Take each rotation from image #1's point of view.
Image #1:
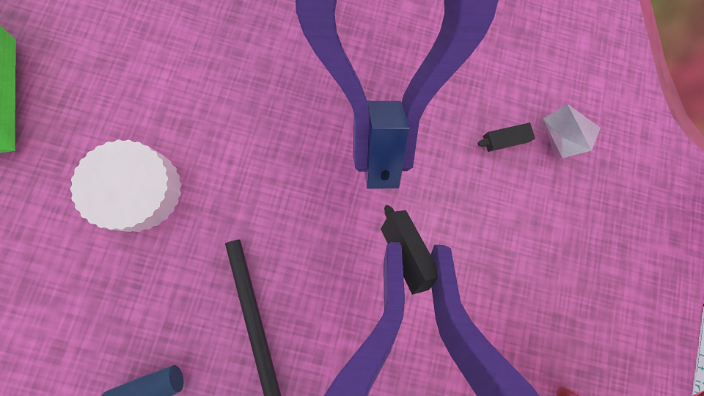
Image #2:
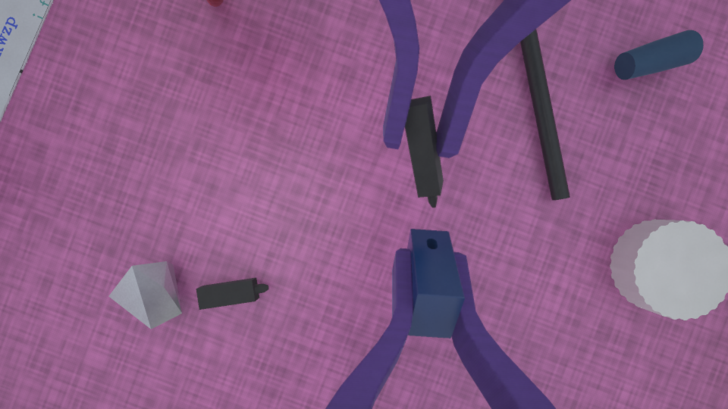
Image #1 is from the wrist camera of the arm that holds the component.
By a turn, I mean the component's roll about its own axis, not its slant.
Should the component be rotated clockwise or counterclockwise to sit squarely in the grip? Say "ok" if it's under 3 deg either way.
counterclockwise
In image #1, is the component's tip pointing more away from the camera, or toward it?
away
